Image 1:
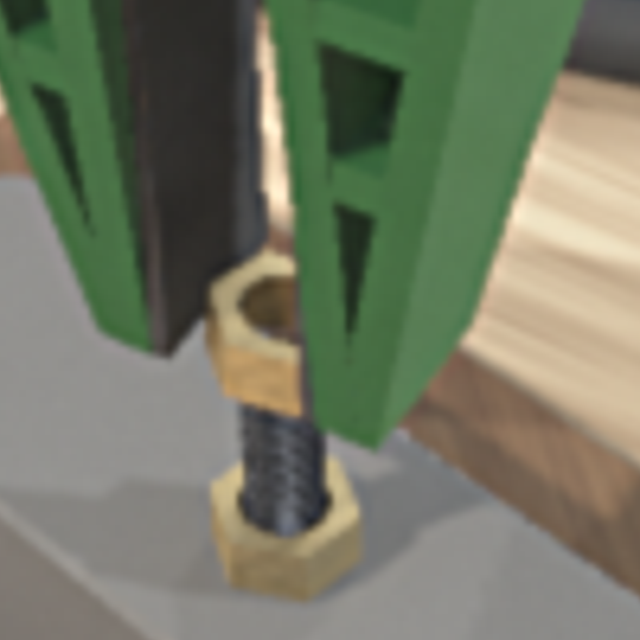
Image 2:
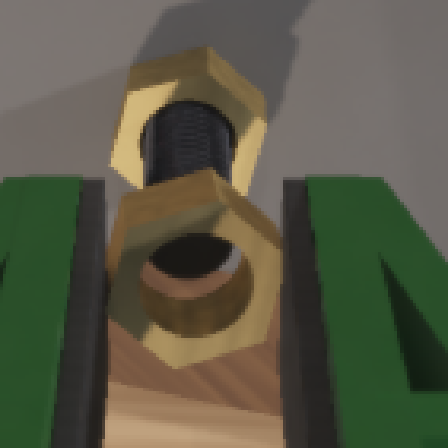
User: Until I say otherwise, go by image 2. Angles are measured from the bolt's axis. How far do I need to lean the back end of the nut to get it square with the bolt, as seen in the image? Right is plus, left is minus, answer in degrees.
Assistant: -6°
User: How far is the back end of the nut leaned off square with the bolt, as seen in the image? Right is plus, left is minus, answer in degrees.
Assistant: 6°
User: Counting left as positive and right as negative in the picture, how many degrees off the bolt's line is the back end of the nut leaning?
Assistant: -6°
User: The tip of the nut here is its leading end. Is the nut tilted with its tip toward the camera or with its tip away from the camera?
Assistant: It's tilted 4° with its tip away from the camera.
